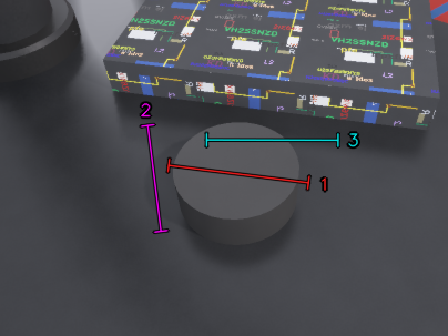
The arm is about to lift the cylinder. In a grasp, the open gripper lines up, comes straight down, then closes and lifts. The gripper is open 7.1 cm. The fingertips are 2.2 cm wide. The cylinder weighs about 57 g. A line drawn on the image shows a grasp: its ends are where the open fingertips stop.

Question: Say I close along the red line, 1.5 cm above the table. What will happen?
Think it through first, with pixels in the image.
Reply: Open fingertips: [168, 165] and [308, 182]
Way in: clear.
The fingers overlap it by 0.7 cm from their tips.
Width at the pads: 6.0 cm
Once gripped, the pads press on it head-on.
Weight: about 57 g
Center of mass: [237, 180], 0.1 cm horizontally from the middle of where it's gripped
The pads can hold that.
Answer: It's held firmly, and lifts cleanly.
